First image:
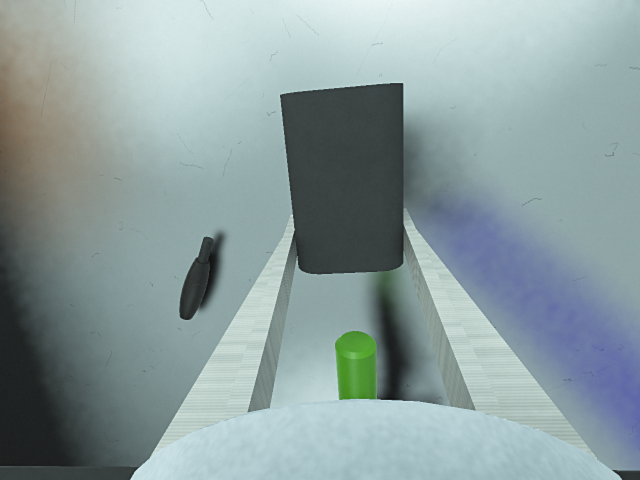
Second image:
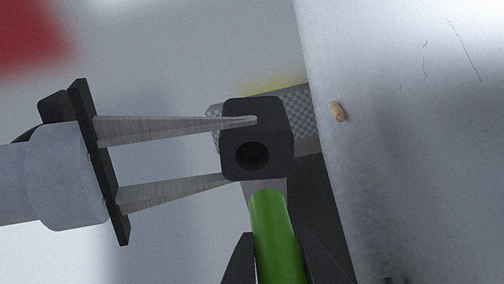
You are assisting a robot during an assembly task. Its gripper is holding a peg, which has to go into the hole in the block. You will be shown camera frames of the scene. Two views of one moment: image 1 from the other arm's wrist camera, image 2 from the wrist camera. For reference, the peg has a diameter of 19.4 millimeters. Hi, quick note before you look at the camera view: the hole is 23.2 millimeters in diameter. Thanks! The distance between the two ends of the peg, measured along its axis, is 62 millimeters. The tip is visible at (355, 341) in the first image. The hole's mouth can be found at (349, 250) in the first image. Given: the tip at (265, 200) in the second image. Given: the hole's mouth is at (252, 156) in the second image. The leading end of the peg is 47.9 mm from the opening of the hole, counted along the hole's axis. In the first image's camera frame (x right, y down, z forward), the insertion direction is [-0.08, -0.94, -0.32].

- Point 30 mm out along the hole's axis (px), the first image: (352, 314)
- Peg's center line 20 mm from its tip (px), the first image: (356, 374)
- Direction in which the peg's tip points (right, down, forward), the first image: [-0.08, -0.93, -0.37]
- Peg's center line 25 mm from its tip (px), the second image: (272, 234)
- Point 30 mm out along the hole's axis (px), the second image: (254, 182)
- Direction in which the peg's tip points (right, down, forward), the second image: [-0.09, -0.48, 0.87]
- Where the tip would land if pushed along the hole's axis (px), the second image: (260, 155)
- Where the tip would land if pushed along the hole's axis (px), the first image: (350, 245)

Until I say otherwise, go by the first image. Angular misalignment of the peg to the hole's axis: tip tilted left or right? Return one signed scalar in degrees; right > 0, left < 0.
0.5

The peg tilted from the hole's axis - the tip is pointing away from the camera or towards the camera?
Towards

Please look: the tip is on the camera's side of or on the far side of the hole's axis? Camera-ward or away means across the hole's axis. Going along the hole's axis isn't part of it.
Far side

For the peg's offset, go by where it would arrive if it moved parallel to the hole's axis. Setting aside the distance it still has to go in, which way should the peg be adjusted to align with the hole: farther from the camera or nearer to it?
Nearer

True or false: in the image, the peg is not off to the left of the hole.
True
